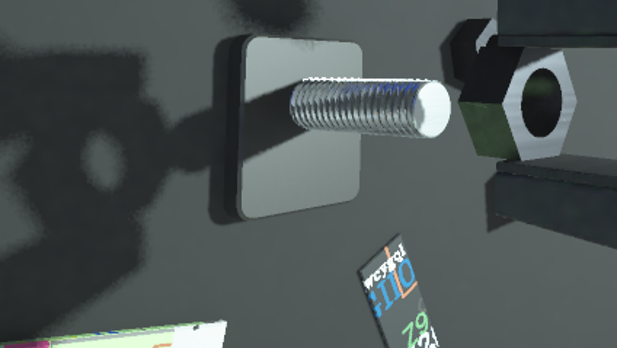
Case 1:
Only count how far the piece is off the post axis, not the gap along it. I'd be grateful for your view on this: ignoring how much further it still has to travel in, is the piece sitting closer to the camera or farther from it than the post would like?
closer

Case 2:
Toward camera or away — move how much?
2.7 mm away from the camera.

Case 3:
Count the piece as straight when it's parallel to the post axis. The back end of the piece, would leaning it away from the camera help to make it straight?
Yes

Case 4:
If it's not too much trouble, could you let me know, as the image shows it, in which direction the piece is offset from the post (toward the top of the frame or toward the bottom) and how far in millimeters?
Toward the top of the frame, 2.2 mm

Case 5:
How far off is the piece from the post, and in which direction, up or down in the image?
2.2 mm up
